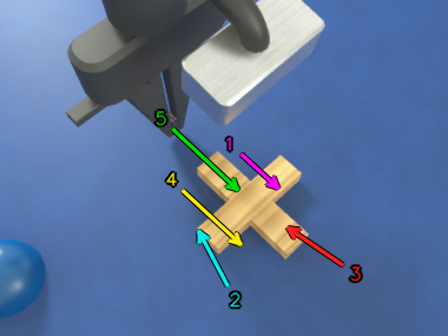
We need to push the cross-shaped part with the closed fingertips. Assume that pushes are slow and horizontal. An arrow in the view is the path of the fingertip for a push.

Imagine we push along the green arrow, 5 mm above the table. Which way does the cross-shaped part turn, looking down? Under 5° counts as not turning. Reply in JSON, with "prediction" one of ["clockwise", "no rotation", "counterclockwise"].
{"prediction": "no rotation"}
